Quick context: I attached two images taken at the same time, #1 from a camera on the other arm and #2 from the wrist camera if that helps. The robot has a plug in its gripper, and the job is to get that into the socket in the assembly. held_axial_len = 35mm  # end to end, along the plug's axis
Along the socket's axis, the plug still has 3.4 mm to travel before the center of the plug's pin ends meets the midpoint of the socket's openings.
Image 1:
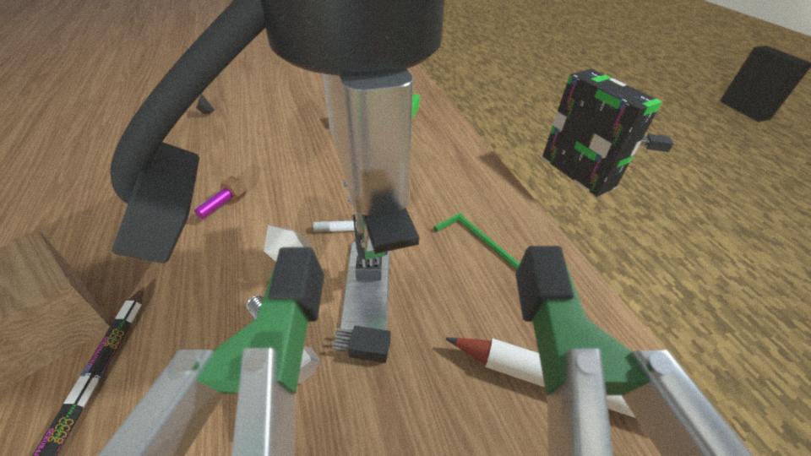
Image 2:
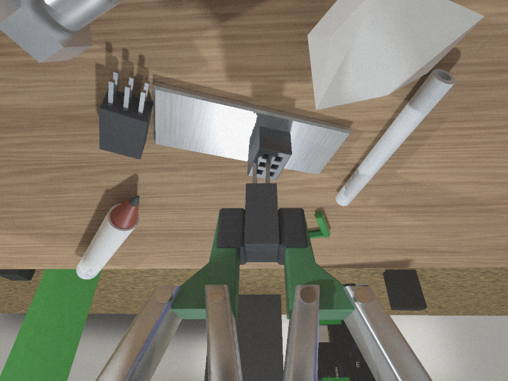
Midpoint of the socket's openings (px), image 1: (368, 262)
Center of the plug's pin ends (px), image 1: (370, 262)
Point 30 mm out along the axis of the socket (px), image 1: (367, 233)
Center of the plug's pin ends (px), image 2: (261, 173)
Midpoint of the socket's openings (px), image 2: (268, 165)
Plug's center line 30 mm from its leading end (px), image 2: (261, 240)
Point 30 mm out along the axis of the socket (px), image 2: (269, 232)
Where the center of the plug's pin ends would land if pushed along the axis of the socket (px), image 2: (261, 166)
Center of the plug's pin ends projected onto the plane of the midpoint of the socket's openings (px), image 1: (370, 265)
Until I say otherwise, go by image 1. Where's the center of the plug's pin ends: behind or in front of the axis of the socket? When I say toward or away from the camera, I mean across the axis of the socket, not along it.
In front
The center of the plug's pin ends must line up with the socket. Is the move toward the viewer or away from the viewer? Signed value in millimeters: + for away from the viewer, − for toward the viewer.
3
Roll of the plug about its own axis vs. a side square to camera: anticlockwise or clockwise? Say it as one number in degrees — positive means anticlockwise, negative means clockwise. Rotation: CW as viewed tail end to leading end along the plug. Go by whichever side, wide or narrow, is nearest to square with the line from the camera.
10
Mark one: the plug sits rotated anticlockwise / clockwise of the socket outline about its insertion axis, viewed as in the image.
anticlockwise
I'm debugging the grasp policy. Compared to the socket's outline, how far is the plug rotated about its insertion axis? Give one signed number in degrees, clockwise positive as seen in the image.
-17°
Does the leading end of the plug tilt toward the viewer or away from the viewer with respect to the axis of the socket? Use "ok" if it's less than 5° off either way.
ok
